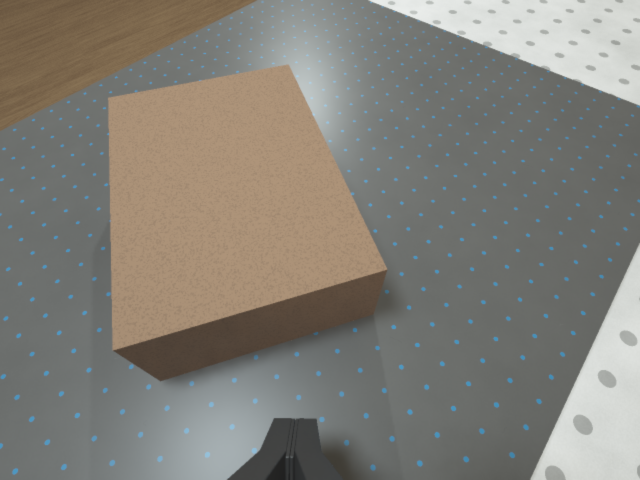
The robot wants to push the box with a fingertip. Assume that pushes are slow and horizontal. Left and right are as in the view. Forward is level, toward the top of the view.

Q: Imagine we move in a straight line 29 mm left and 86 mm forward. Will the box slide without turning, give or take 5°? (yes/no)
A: yes
